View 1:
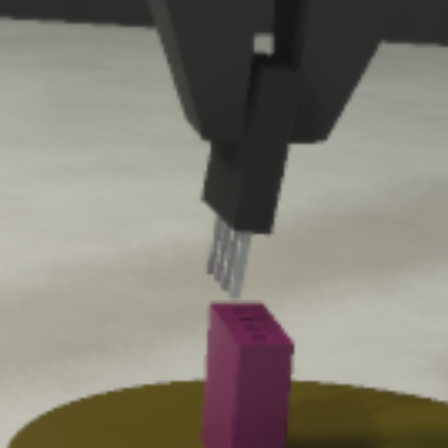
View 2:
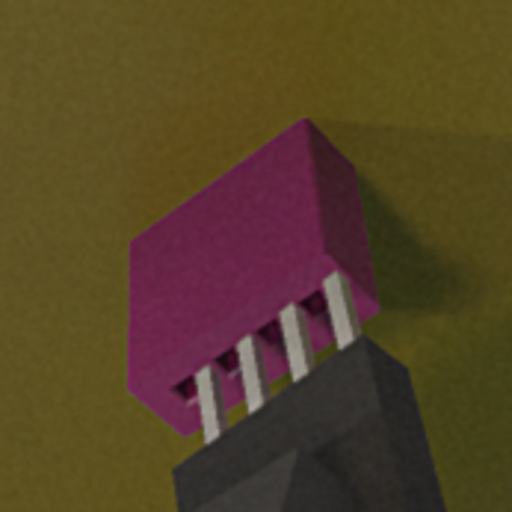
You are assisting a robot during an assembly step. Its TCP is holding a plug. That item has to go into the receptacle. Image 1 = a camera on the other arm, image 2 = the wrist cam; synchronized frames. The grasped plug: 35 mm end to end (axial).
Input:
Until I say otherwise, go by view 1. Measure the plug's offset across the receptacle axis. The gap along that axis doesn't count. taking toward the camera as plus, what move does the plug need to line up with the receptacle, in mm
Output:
+4.1 mm
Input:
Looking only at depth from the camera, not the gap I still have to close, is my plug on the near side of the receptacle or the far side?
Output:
It's on the far side.
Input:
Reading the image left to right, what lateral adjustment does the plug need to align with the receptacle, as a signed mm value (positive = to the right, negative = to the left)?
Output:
+4.9 mm
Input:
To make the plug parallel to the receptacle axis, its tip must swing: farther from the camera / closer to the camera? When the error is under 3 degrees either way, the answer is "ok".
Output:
ok
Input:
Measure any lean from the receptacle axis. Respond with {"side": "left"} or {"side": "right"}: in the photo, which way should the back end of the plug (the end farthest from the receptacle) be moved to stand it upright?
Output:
{"side": "left"}
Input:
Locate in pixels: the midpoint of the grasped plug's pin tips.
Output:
[221, 284]
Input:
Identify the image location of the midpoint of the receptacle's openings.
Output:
[250, 322]
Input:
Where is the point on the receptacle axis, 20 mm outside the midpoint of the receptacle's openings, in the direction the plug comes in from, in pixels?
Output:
[260, 195]
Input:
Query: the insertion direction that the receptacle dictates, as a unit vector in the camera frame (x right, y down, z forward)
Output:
[-0.03, 0.94, 0.33]
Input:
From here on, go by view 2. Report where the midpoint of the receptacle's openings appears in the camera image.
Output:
[252, 348]
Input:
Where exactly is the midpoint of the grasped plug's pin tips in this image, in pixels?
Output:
[270, 327]
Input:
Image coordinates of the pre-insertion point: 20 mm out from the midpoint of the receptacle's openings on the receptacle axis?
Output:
[263, 499]
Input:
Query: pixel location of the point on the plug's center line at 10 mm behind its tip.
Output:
[286, 409]
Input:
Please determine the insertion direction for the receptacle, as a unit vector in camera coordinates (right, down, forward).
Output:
[-0.09, -0.63, 0.77]
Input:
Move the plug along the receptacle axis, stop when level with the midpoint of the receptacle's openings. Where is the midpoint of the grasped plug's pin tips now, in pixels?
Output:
[267, 295]
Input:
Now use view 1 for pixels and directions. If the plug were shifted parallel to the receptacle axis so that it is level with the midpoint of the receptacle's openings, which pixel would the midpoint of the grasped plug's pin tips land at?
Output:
[219, 313]
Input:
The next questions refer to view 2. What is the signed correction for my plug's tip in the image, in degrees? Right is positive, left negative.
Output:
4°
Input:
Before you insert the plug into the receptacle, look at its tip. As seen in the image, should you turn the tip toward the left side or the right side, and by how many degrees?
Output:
The right side, 4 degrees
